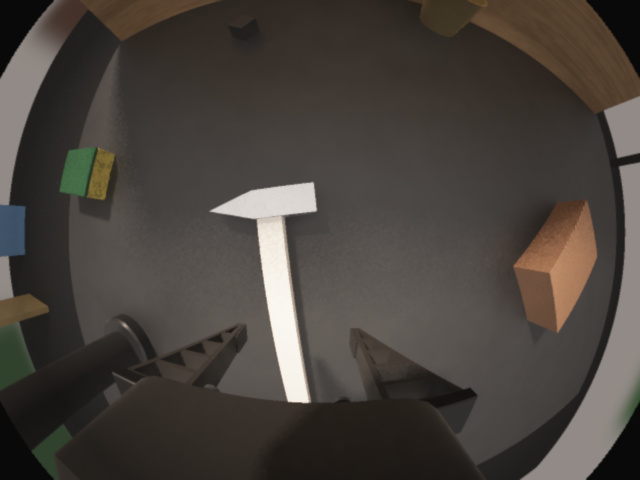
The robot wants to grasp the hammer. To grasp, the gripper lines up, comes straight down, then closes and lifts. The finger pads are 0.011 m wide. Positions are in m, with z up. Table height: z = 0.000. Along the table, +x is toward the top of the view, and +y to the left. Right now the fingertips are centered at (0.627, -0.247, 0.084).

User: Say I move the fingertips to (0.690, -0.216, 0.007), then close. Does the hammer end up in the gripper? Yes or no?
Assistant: Yes

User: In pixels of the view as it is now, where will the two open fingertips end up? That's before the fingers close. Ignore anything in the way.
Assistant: (237, 228) and (302, 229)

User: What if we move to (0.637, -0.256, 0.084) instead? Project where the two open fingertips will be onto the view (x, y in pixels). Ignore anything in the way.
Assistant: (260, 317) and (365, 319)

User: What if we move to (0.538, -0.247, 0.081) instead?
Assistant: (263, 426) and (342, 429)
